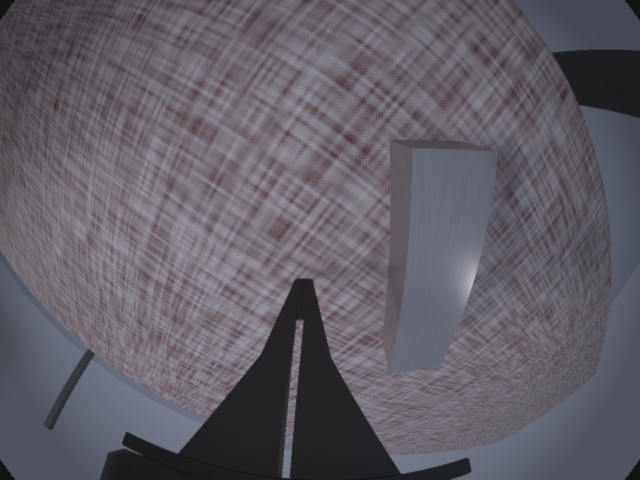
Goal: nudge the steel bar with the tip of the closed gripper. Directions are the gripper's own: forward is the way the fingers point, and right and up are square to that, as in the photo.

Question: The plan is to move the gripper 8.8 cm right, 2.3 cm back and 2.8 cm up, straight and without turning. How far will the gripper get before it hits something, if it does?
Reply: About 4.2 cm

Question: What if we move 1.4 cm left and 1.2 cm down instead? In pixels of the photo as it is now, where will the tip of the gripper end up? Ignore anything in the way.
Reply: [281, 296]
